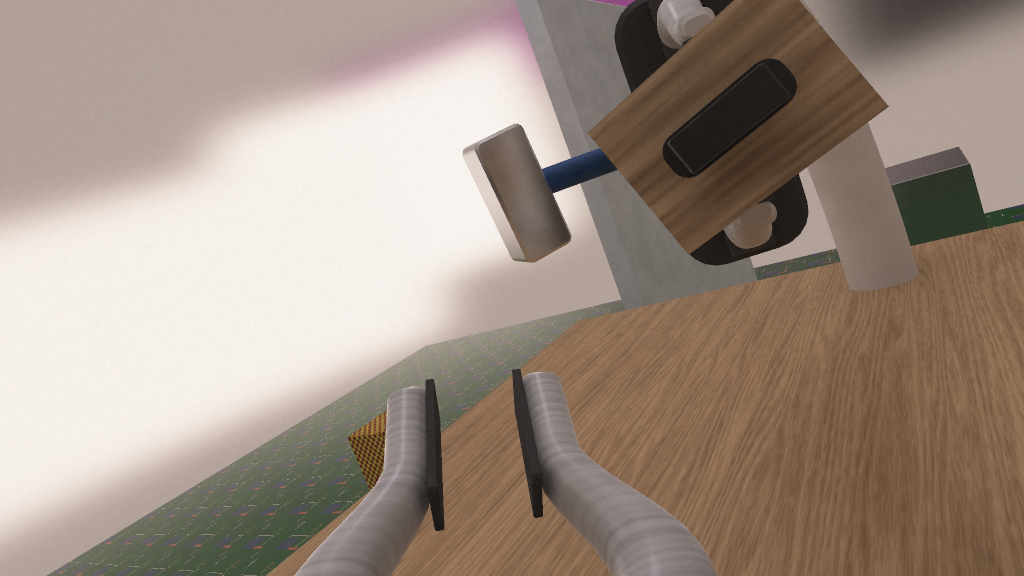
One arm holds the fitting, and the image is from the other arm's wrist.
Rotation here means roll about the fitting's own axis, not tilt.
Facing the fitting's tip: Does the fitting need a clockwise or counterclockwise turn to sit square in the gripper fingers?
Clockwise
